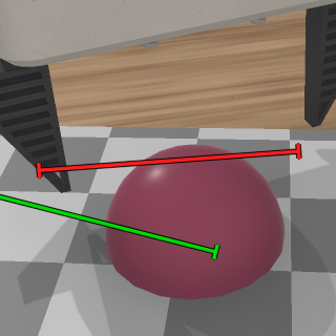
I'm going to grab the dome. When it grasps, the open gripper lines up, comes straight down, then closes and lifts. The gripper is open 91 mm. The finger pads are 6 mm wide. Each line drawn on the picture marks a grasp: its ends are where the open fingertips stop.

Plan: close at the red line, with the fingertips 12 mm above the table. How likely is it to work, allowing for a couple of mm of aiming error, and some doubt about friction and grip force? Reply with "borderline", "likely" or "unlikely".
unlikely
